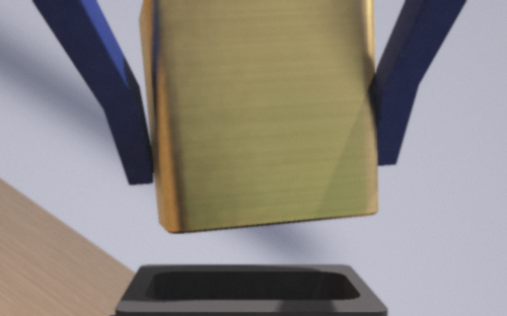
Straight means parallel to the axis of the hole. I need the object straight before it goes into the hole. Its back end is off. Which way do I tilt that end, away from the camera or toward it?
Toward the camera.
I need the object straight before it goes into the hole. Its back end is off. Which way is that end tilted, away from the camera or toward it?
Away from the camera.
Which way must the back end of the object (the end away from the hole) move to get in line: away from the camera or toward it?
Toward it
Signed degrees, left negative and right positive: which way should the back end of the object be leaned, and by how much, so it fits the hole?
+5°
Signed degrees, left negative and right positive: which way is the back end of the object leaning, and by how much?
-5°
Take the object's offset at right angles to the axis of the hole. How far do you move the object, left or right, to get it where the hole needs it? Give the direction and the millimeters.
4 mm left
